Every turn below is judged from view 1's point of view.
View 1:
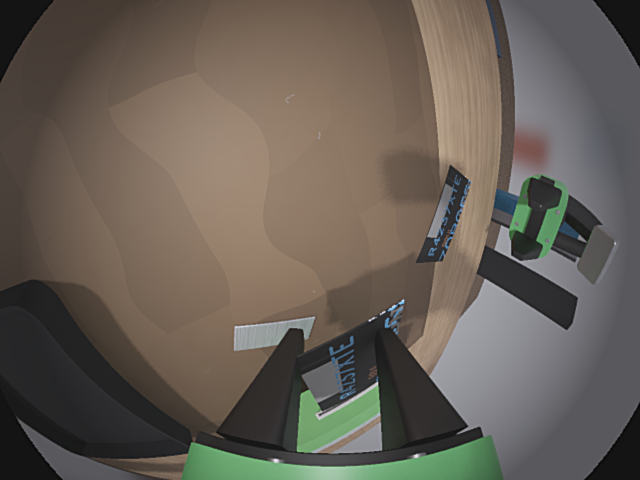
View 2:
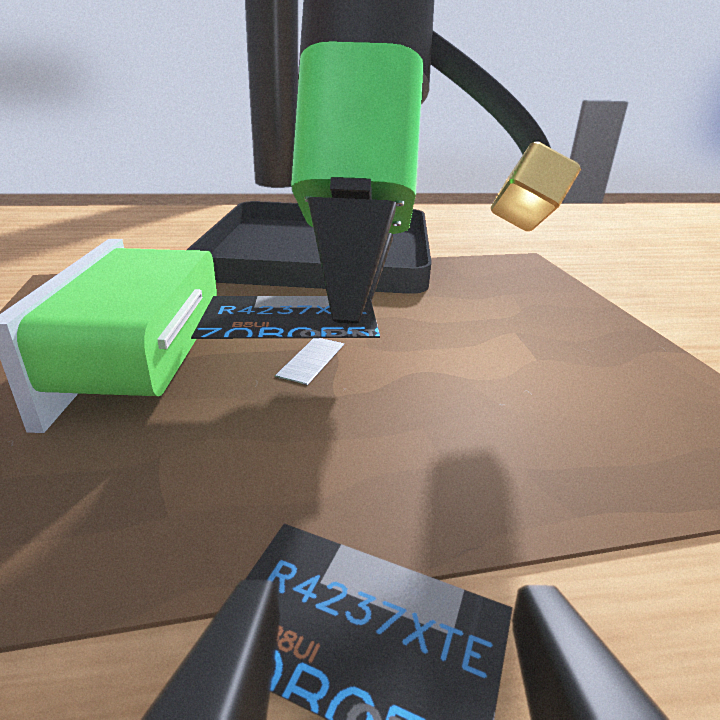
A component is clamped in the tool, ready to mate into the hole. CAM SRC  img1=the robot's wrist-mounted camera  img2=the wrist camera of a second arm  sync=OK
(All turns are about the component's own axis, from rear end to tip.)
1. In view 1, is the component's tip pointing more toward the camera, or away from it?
away
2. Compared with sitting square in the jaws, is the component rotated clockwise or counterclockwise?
counterclockwise
